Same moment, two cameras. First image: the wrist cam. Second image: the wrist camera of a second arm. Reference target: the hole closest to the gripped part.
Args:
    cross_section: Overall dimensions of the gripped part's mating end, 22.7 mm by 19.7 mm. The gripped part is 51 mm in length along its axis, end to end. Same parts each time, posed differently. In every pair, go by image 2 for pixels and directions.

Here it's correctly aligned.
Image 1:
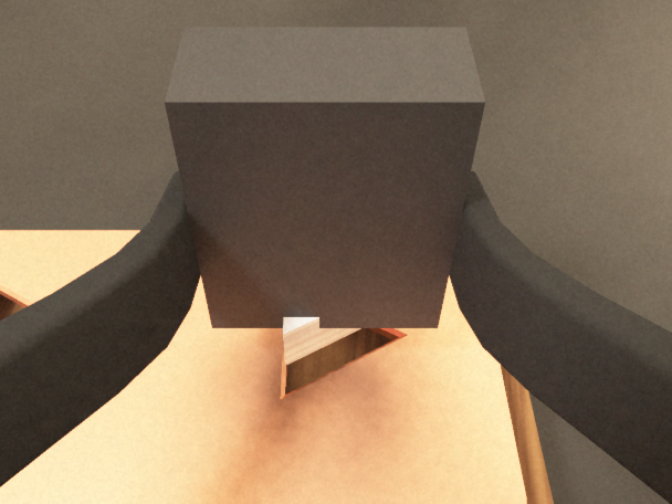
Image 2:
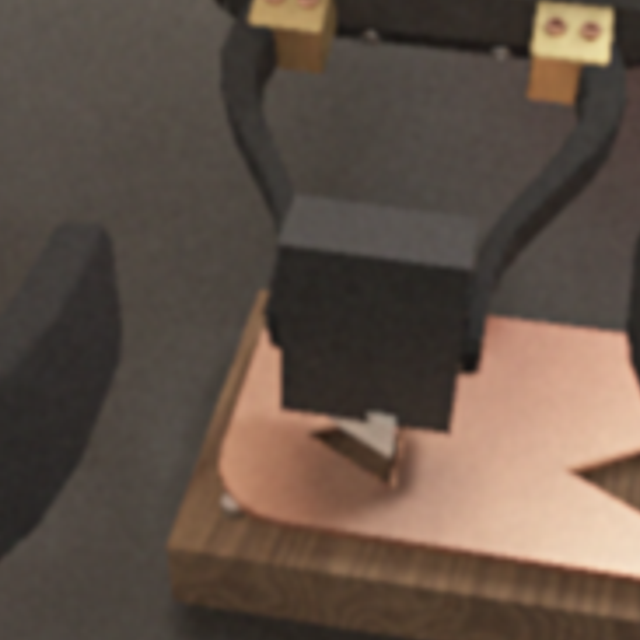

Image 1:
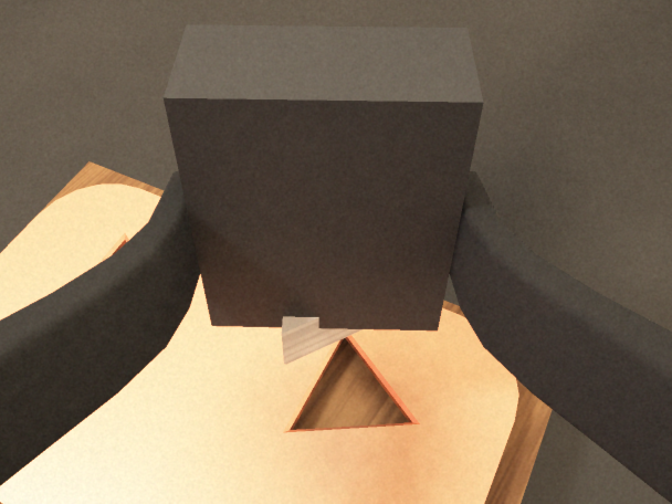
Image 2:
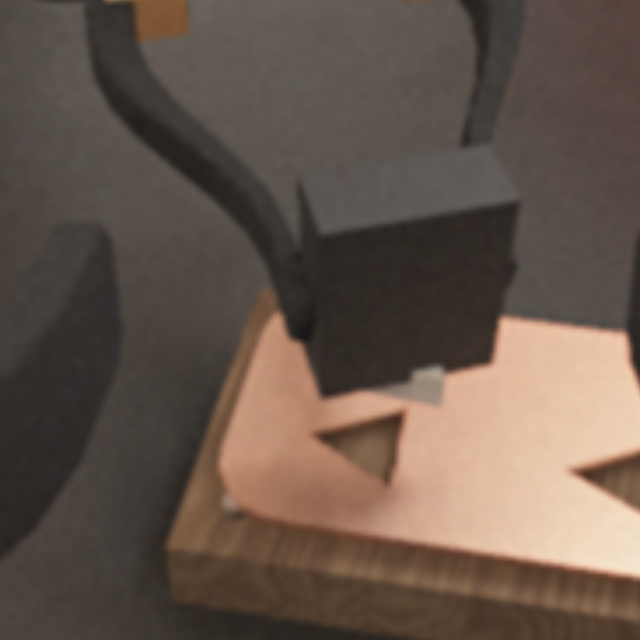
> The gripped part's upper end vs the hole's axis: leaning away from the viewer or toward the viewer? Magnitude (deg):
6° toward
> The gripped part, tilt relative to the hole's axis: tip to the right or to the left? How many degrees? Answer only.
0°
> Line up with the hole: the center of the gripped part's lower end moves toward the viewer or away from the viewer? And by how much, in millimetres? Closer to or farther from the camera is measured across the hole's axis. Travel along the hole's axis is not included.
2.7 mm away
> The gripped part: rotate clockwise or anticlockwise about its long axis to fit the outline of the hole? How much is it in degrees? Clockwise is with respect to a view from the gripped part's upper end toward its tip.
26° clockwise
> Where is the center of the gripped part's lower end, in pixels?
(395, 374)

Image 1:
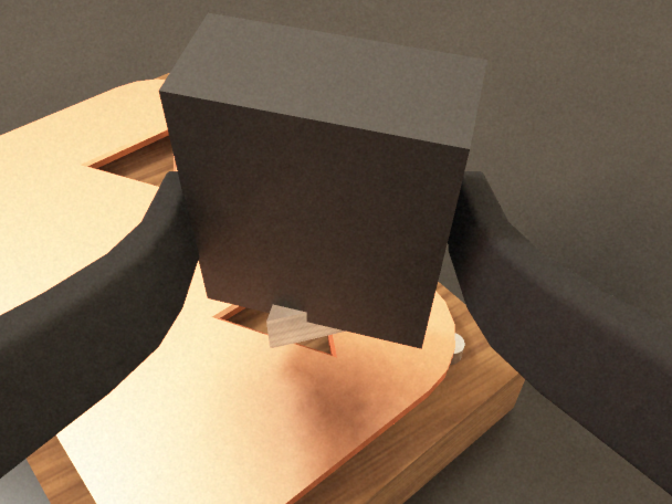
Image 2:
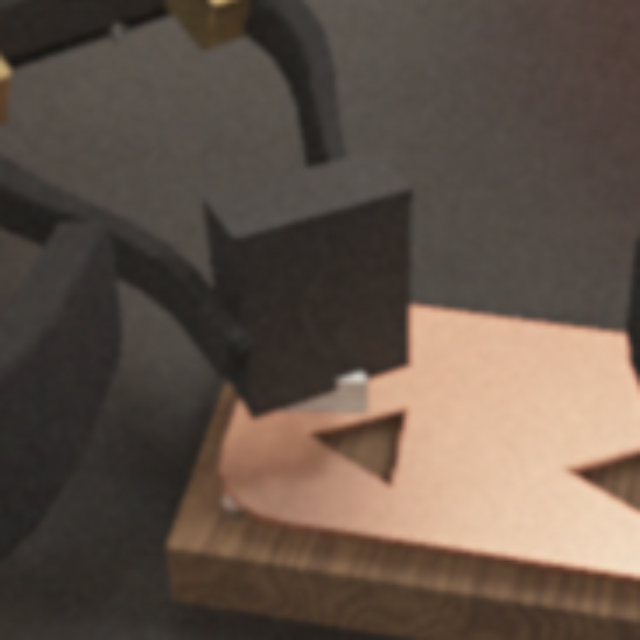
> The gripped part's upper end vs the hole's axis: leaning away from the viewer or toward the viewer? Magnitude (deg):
3° away
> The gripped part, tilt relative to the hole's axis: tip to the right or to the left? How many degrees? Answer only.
3° right
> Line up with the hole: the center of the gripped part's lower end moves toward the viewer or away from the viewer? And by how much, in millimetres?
1.6 mm toward
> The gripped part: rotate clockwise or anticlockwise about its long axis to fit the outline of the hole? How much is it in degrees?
36° clockwise
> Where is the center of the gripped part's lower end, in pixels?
(318, 393)

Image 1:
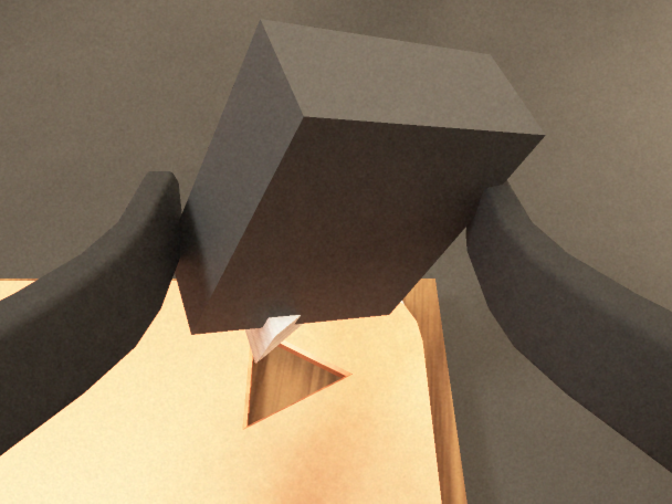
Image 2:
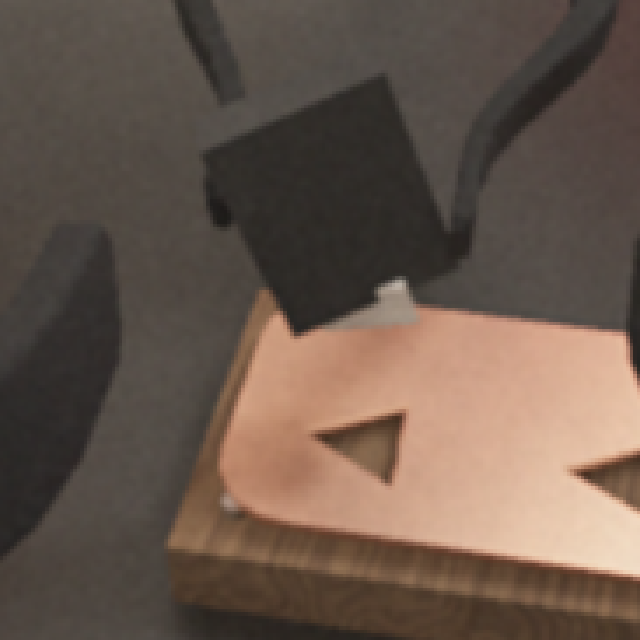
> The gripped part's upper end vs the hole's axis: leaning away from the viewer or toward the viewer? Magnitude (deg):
5° away
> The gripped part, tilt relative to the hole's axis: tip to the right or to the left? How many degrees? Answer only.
23° right
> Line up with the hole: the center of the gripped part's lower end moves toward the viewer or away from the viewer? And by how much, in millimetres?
6.5 mm toward
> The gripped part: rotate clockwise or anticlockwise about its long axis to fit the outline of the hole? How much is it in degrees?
21° clockwise
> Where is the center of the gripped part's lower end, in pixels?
(381, 308)
